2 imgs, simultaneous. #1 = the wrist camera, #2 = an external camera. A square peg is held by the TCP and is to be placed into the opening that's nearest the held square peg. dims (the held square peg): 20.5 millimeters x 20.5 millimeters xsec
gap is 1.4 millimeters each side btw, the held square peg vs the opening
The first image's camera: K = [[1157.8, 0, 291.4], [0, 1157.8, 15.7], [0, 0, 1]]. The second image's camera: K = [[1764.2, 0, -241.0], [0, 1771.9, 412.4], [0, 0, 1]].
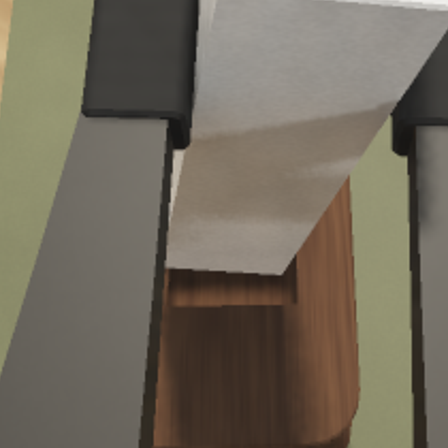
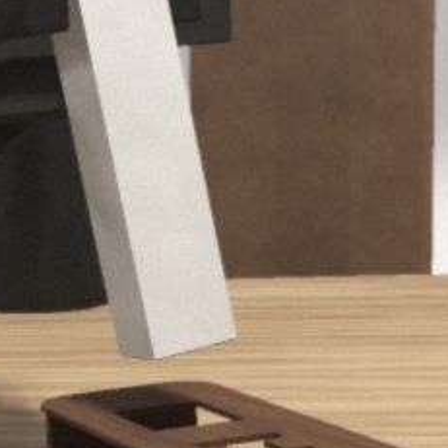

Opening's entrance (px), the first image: [233, 243]
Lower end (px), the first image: [224, 212]
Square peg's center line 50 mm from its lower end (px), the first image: [260, 116]
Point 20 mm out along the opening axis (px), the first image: [229, 201]
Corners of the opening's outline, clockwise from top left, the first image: [171, 185], [295, 183], [297, 304], [167, 306]
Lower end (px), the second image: [177, 348]
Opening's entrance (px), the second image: [176, 415]
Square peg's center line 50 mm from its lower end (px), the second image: [133, 137]
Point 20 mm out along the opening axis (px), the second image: [174, 331]
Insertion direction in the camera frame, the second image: [0.07, 0.97, 0.21]
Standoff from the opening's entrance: 15.9 mm
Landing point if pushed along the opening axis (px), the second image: [179, 414]
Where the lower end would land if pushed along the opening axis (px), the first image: [228, 244]
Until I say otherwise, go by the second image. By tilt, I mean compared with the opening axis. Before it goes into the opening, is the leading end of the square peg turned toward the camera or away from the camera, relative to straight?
toward
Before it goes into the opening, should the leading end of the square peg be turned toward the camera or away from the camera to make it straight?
away
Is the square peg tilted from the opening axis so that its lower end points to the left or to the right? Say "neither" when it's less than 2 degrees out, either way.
Right
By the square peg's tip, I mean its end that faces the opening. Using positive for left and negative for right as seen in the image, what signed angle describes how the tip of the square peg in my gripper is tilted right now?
-10°
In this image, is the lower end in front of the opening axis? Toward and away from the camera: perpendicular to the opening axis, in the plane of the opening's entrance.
No
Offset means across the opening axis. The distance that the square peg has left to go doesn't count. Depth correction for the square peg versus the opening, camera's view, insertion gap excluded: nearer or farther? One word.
nearer
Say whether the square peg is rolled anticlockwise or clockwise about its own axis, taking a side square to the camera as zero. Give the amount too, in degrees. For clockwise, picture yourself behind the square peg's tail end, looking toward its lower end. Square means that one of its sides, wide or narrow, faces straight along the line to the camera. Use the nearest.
Anticlockwise, 23 degrees
